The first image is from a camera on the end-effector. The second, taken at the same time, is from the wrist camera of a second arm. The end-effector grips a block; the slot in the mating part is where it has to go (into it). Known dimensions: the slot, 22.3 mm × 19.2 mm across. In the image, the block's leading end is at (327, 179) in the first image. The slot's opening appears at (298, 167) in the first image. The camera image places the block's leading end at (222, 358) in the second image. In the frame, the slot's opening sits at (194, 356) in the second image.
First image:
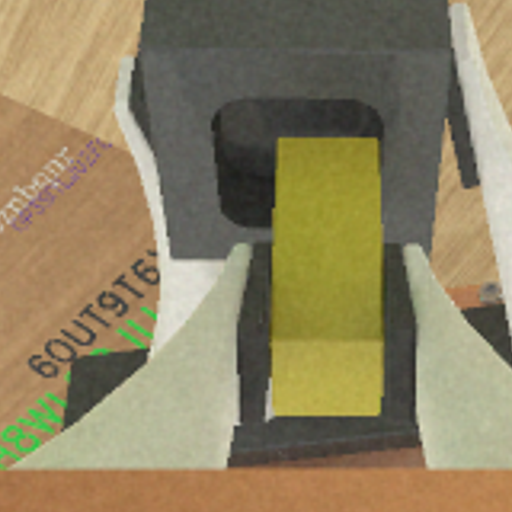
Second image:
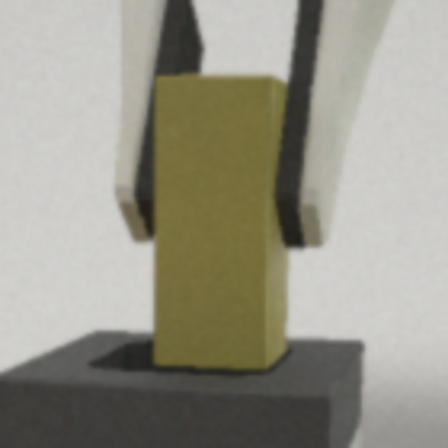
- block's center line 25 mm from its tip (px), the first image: (327, 357)
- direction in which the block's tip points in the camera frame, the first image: [-0.02, -0.77, 0.64]
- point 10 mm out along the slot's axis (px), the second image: (195, 261)
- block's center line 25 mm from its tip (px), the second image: (227, 109)
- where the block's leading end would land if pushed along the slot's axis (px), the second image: (222, 360)
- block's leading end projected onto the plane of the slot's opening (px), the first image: (327, 178)
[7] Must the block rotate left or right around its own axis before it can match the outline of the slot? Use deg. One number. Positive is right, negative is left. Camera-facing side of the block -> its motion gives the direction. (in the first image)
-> 0
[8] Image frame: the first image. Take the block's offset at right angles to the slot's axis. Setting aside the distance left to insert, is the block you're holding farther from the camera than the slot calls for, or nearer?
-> Farther
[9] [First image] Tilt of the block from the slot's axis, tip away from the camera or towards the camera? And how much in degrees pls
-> 0 degrees
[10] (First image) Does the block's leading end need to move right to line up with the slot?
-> no
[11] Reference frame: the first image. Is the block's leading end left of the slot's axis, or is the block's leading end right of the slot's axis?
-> right
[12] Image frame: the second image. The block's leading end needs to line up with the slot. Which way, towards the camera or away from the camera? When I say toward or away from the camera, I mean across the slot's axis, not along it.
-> away
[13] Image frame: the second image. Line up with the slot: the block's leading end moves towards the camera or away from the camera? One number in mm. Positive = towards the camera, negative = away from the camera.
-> -2
